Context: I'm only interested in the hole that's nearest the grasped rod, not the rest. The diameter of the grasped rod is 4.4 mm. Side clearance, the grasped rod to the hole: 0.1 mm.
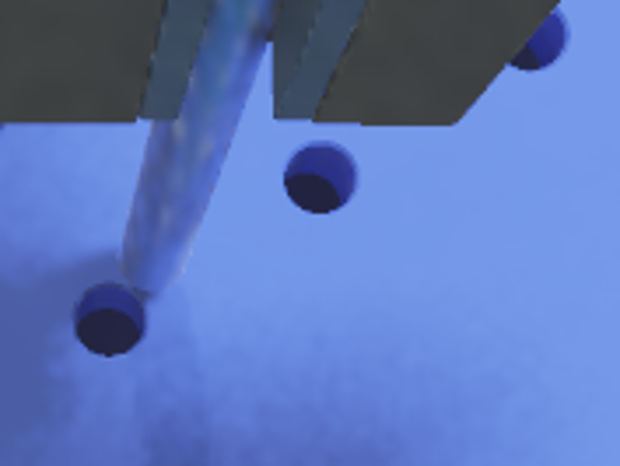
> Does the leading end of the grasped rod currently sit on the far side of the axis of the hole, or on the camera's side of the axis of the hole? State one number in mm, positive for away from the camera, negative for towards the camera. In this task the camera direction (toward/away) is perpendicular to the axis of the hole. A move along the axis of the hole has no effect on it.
4

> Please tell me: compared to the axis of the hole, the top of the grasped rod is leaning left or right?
right

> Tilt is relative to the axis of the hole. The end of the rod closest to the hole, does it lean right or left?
It leans left.

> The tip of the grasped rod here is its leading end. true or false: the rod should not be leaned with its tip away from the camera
false

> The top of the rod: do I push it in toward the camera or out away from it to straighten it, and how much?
In toward the camera, 6 degrees
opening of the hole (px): [109, 320]
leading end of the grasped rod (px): [151, 261]
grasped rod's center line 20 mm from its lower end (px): [195, 118]
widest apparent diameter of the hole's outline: 72 px
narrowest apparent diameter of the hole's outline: 69 px
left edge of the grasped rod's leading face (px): [117, 255]
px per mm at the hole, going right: 15.2

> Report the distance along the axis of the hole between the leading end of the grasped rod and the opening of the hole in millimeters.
Can't tell exactly when looking along the axis: roughly 0 to 8 mm. A side view would help.
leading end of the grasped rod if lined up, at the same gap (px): [110, 314]
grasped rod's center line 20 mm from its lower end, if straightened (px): [175, 152]
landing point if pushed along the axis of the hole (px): [149, 268]
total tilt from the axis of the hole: 6 degrees
